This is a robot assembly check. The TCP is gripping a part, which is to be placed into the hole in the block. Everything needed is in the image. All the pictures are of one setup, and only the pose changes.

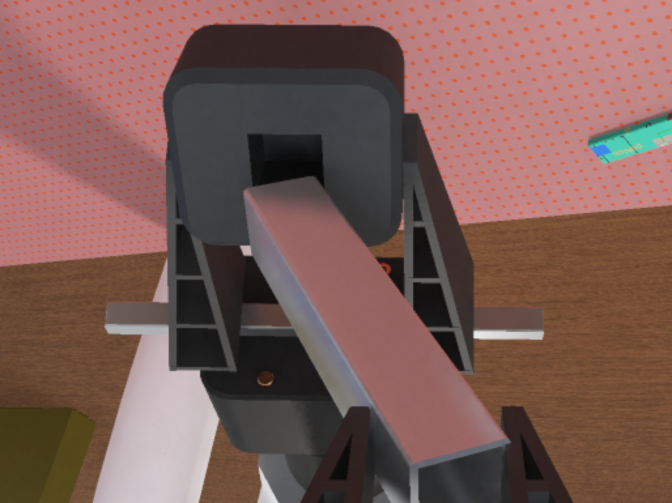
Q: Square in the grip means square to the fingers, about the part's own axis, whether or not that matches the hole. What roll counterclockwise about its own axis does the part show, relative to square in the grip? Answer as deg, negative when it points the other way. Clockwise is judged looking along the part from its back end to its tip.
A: 0
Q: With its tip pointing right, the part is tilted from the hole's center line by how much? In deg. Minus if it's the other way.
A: -21
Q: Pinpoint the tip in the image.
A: (283, 216)
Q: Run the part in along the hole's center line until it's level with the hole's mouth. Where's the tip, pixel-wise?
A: (292, 175)

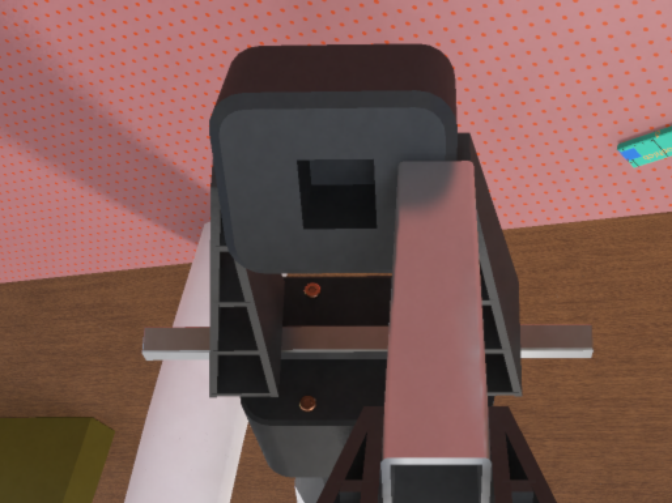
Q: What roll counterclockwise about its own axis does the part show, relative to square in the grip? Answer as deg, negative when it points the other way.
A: 0
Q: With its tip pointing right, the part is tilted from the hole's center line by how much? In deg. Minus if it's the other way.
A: 0
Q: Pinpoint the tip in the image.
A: (435, 195)
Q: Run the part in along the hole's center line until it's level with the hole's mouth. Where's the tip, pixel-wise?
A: (435, 192)

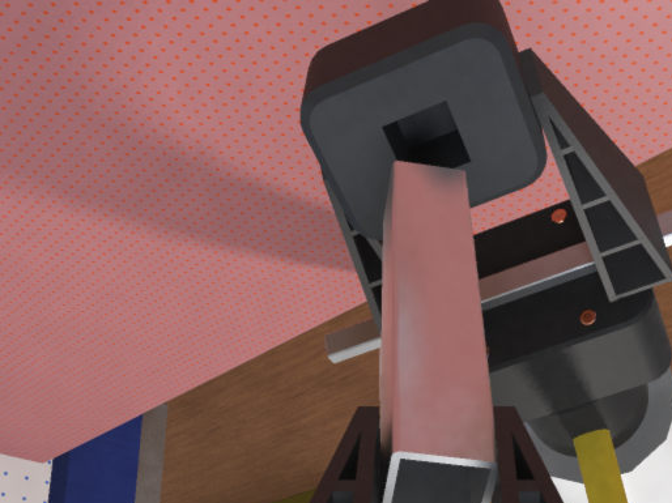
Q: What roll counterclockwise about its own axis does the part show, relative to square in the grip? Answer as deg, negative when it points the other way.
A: -10
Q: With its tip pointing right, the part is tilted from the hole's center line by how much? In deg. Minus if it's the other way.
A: -1
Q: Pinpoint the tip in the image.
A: (423, 199)
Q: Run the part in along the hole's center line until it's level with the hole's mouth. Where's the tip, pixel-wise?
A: (423, 137)

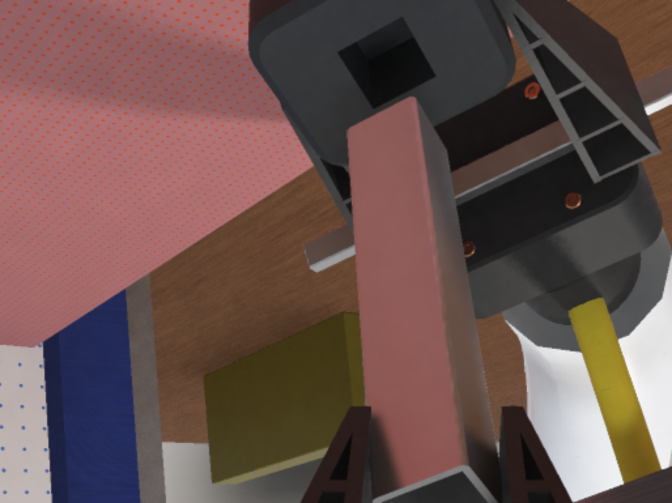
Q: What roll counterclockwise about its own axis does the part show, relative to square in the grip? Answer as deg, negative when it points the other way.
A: +27
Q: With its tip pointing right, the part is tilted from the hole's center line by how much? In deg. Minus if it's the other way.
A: 0
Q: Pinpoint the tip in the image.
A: (397, 142)
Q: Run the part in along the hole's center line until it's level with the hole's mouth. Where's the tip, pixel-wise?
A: (387, 64)

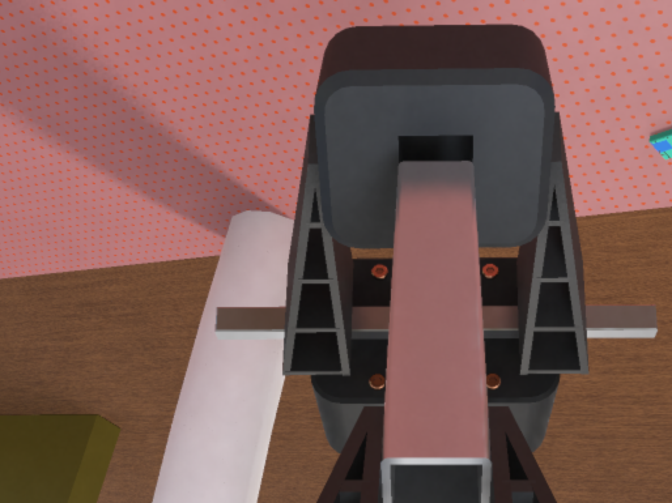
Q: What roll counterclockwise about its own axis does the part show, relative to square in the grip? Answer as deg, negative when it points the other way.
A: 0
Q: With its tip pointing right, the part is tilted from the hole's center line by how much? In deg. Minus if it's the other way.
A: 0
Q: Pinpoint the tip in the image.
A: (435, 195)
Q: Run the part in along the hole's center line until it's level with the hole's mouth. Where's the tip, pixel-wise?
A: (435, 170)

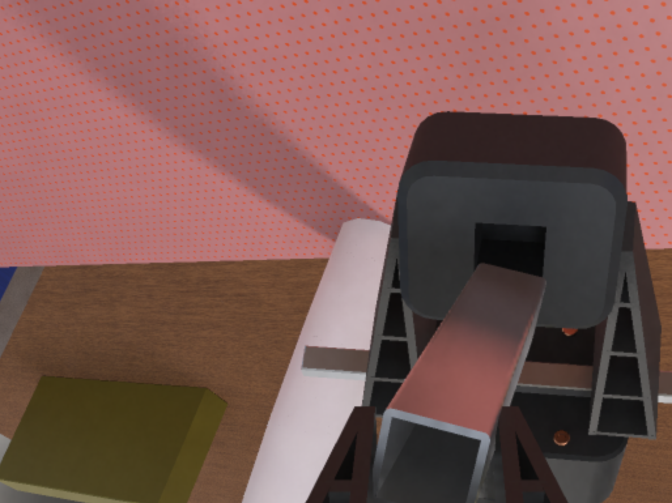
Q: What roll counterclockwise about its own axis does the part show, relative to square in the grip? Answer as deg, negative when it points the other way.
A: -12
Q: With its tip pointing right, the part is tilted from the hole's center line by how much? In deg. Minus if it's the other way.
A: +5
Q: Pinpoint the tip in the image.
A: (504, 304)
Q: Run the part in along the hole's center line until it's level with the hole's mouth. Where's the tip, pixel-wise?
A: (509, 268)

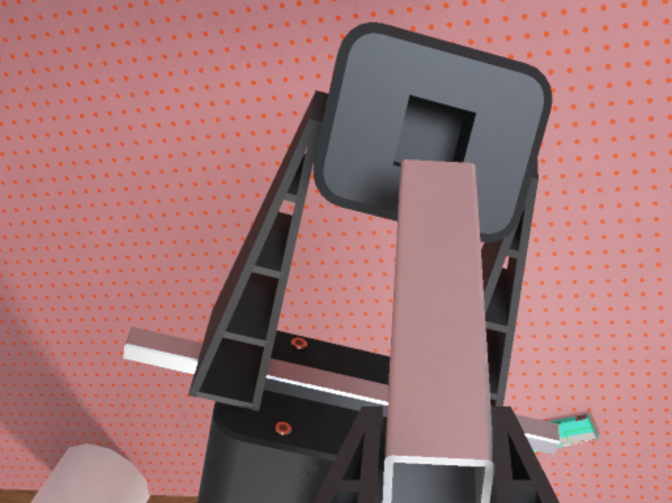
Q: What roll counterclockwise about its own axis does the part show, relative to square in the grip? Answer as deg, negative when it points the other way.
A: -4
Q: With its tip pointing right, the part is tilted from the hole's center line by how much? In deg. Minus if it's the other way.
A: +5
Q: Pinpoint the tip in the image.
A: (436, 195)
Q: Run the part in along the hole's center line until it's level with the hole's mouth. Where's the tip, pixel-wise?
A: (424, 184)

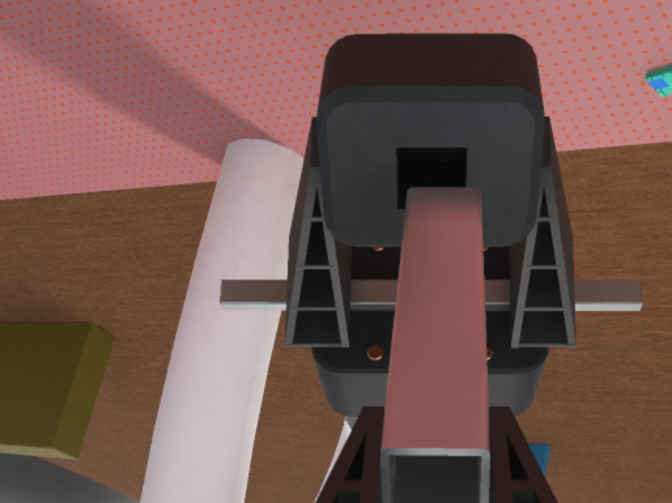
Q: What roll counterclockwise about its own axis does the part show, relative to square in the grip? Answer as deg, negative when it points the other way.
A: 0
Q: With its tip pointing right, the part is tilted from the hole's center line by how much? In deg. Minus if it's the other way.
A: +1
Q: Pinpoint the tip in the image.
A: (443, 222)
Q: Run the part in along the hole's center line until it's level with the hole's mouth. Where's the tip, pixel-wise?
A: (443, 164)
